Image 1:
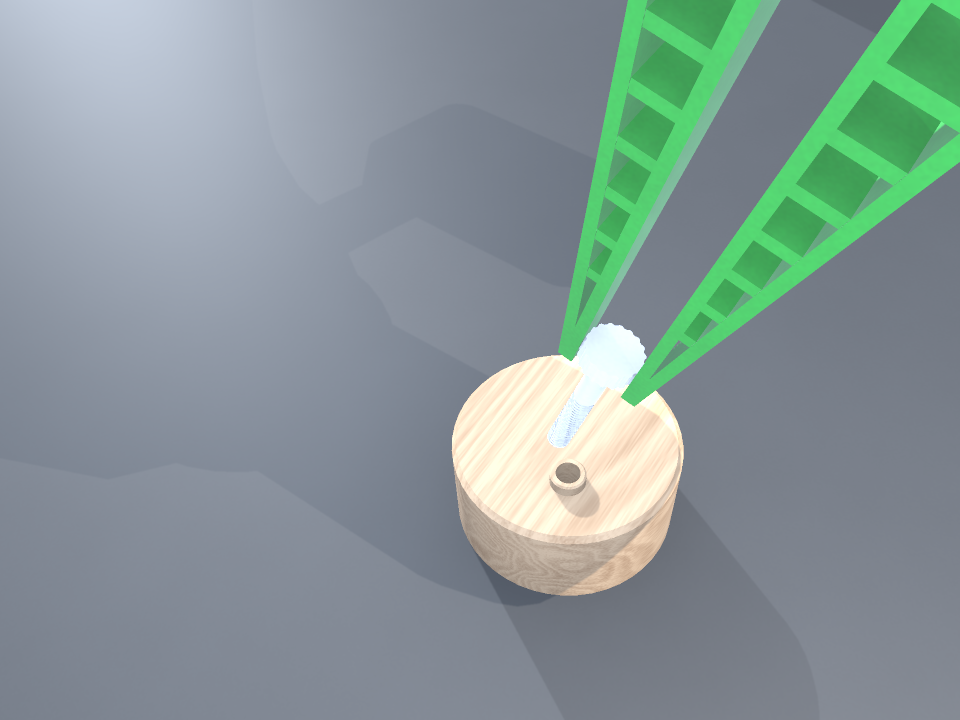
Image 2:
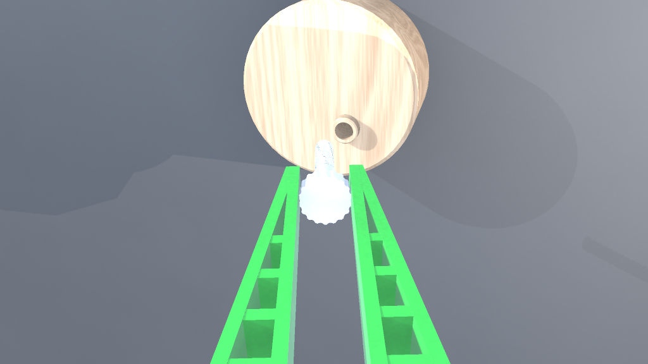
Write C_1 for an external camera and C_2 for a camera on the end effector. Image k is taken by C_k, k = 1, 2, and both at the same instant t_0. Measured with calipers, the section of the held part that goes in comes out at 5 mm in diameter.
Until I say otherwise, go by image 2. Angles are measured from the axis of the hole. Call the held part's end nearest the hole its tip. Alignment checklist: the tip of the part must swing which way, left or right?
right
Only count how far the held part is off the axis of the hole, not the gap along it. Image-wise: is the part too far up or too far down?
Too far down
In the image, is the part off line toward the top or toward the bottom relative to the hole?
Toward the bottom
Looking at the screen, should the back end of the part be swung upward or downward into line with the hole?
downward
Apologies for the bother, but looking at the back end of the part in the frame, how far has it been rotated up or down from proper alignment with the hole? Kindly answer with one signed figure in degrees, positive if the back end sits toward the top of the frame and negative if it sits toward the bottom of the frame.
+3.5°
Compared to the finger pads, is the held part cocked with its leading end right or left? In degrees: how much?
0.0 degrees
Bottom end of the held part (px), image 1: [558, 438]
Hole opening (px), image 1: [568, 472]
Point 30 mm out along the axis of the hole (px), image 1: [572, 388]
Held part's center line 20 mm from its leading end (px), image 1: [588, 390]
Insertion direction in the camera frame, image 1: [0.05, 0.65, 0.76]
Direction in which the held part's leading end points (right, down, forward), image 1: [-0.23, 0.54, 0.81]
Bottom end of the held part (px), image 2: [324, 147]
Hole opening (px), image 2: [343, 131]
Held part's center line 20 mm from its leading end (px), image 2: [324, 175]
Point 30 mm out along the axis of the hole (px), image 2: [312, 173]
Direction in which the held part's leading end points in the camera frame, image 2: [-0.01, -0.39, 0.92]
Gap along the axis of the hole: 12.1 mm
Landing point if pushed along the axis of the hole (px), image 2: [335, 132]
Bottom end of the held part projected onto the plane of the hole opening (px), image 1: [556, 469]
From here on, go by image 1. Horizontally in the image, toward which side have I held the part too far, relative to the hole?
The left.
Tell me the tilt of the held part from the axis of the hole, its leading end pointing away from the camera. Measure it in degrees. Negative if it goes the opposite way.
5.9
